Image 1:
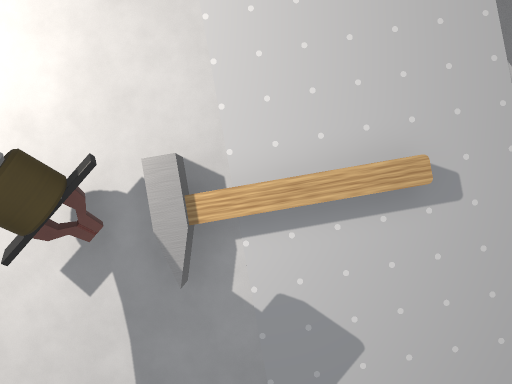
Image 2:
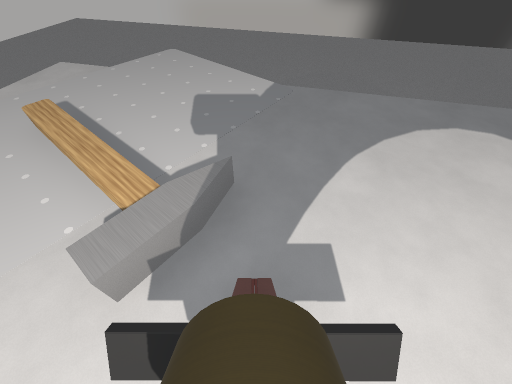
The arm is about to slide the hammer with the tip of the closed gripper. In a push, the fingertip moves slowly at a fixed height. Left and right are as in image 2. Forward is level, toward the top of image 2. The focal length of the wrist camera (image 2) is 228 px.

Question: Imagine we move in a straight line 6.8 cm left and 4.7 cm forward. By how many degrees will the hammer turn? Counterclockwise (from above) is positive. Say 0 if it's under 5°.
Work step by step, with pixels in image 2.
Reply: The push goes from [254, 286] to [164, 222].
In image 2, it goes mostly left.
The center of mass is at [151, 213].
The push's line passes through the center of mass.
Pushing left, through the center of mass, slides it with almost no turn.
Answer: 0

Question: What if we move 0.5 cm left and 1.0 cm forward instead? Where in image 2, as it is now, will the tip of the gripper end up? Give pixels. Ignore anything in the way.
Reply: [246, 269]

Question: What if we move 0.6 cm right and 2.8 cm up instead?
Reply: [265, 267]
